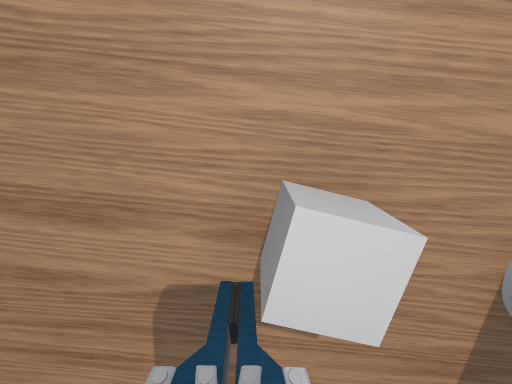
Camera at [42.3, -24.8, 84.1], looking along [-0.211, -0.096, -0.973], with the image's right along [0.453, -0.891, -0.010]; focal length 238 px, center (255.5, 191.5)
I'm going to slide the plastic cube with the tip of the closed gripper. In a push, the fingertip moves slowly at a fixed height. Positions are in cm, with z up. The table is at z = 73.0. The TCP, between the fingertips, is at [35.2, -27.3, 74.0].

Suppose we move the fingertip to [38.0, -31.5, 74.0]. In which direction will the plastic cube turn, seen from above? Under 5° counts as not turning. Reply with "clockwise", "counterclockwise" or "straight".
counterclockwise

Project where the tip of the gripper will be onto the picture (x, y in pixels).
[341, 283]

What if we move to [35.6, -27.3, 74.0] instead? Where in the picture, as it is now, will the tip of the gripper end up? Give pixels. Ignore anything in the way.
[241, 286]
